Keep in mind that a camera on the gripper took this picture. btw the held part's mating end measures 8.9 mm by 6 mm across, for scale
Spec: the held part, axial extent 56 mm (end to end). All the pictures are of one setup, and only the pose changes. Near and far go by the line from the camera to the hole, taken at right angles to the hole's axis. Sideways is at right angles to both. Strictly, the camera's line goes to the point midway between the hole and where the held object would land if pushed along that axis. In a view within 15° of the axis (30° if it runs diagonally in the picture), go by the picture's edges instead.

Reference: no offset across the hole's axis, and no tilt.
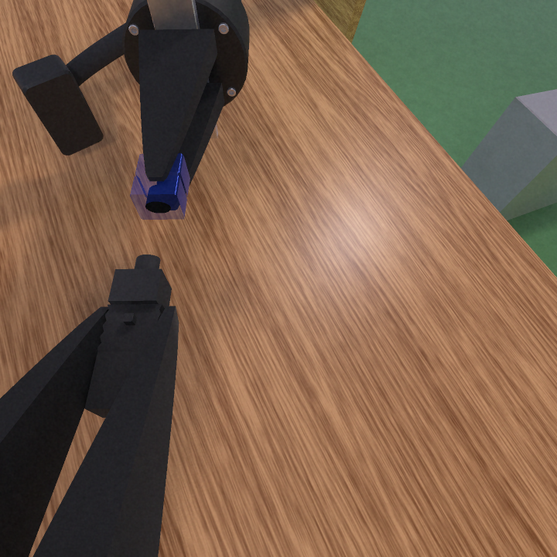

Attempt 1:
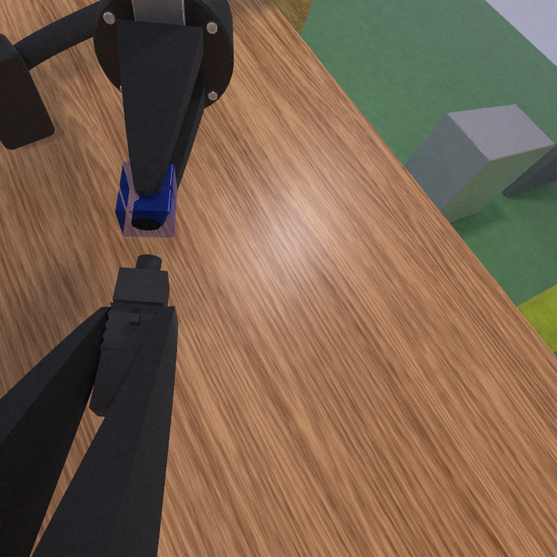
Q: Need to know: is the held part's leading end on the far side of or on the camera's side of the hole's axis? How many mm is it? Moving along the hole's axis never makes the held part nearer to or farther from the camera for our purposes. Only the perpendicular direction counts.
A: Far side, 11 mm
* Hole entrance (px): (146, 224)
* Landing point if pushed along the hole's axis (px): (151, 242)

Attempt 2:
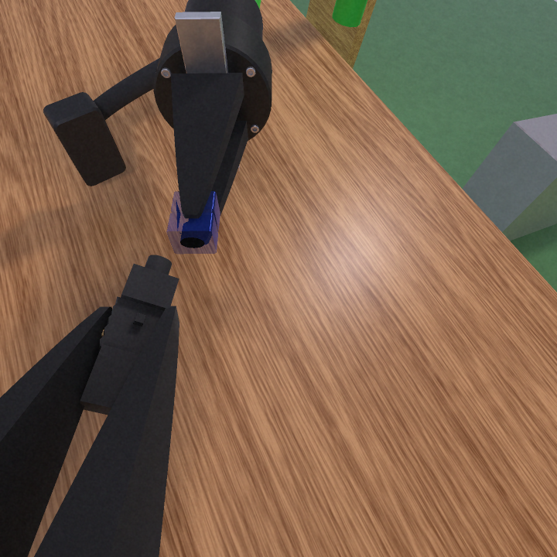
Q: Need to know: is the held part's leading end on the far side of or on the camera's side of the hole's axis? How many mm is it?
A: Camera's side, 8 mm
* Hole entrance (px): (192, 242)
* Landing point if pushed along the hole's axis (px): (167, 225)

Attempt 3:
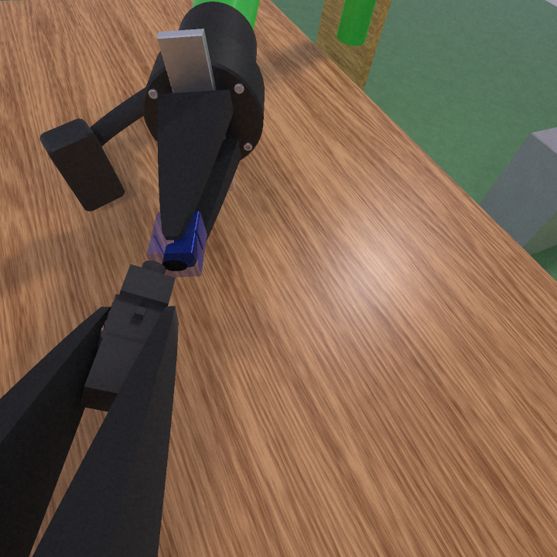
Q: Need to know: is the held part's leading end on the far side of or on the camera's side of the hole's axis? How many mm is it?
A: Camera's side, 2 mm
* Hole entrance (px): (174, 265)
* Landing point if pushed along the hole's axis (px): (156, 259)

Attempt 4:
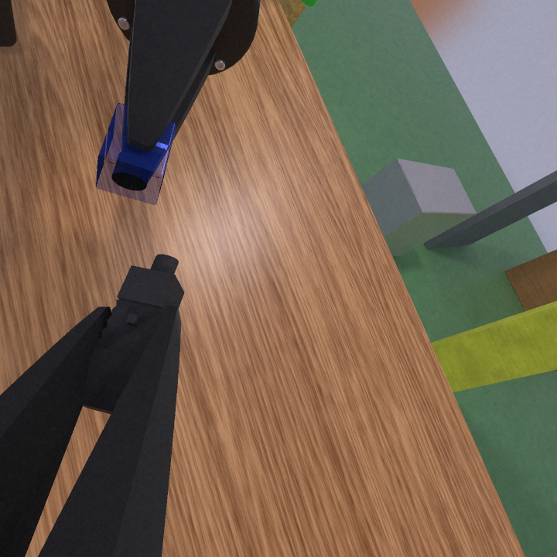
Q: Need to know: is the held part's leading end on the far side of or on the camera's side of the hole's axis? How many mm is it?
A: Far side, 30 mm
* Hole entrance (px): (129, 181)
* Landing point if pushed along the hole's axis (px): (170, 246)

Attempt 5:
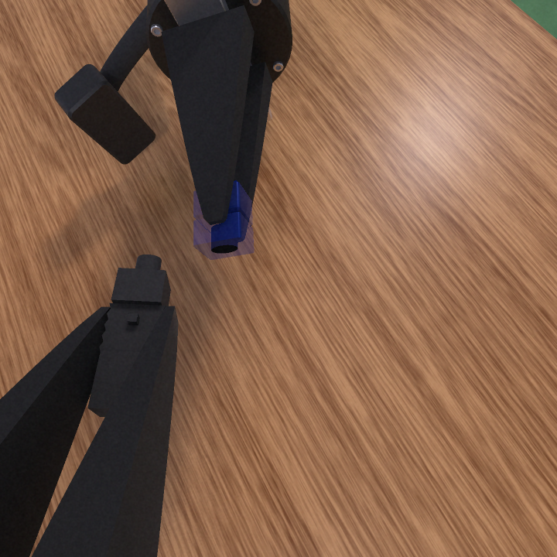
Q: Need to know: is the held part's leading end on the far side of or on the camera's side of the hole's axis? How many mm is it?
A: Far side, 9 mm
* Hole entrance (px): (224, 249)
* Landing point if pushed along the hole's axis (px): (149, 256)

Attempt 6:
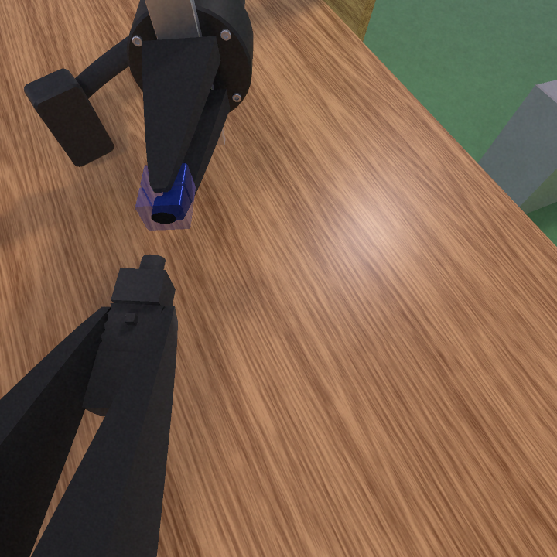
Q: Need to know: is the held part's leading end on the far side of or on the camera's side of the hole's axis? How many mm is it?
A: Camera's side, 2 mm
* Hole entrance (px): (163, 218)
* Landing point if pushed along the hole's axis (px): (161, 214)
